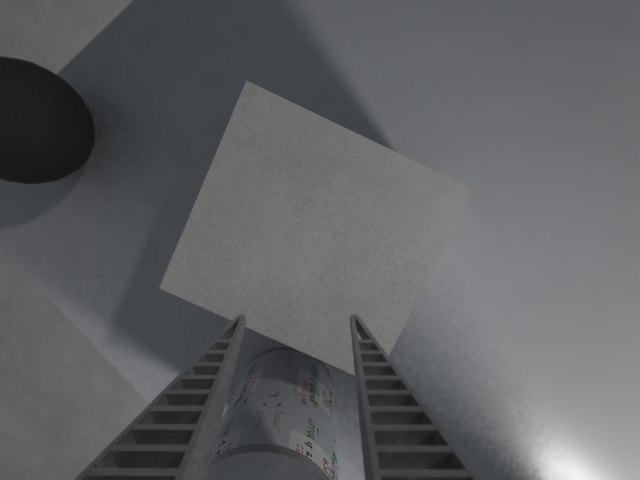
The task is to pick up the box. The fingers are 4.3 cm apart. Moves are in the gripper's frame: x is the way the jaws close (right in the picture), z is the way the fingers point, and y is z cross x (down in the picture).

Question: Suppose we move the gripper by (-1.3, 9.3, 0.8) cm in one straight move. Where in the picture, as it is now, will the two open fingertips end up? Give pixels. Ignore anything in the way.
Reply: (243, 441) and (320, 441)

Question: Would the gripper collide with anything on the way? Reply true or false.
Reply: true

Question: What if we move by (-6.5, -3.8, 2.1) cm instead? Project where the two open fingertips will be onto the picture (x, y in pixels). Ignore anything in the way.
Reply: (91, 213) and (193, 213)

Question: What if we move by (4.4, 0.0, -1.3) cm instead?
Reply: (355, 341) and (470, 341)
